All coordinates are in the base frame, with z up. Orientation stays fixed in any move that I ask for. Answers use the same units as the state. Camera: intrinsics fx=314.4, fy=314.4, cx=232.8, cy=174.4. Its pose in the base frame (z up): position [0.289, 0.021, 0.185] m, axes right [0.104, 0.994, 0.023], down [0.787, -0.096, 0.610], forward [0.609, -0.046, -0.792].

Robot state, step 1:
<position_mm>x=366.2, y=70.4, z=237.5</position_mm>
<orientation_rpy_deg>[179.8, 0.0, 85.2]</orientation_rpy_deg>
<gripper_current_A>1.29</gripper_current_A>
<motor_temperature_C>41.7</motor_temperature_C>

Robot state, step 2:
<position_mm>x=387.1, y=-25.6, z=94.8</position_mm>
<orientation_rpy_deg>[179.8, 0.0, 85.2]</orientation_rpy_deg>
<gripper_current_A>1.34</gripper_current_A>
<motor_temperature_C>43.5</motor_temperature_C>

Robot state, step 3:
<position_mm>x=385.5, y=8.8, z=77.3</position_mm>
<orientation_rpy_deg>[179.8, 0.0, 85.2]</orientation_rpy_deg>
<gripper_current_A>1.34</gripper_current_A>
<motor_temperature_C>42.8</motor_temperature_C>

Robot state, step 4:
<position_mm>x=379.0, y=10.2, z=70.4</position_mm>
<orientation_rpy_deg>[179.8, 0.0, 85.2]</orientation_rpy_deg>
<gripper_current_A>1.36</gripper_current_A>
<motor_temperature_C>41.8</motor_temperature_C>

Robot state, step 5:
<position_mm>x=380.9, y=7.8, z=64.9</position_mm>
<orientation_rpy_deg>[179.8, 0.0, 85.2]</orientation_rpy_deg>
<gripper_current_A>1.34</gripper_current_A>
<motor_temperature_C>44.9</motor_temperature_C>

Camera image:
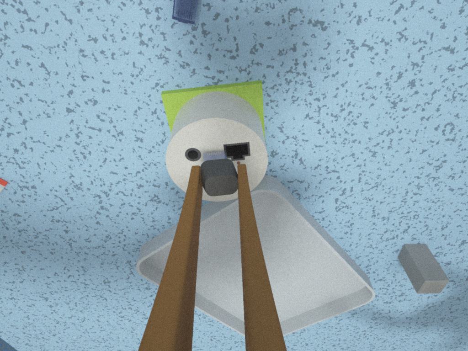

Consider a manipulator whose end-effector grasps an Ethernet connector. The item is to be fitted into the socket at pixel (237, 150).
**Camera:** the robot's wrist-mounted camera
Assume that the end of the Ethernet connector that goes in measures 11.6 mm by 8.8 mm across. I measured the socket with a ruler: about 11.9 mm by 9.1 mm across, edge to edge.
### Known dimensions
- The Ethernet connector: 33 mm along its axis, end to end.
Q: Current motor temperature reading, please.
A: 44.9 C
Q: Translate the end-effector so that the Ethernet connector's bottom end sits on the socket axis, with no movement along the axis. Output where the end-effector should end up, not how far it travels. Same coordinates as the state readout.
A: x=380.1, y=20.6, z=64.9
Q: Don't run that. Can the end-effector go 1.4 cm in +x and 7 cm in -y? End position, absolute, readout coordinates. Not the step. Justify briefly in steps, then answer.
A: Now at x=380.9, y=7.8, z=64.9
Move by x=14.0, y=-70.0, z=0.0
x: 380.9 + 14.0 = 394.9
y: 7.8 - 70.0 = -62.2
z: 64.9 + 0.0 = 64.9
Answer: x=394.9, y=-62.2, z=64.9
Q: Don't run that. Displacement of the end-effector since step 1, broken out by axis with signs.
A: x=14.7, y=-62.6, z=-172.6
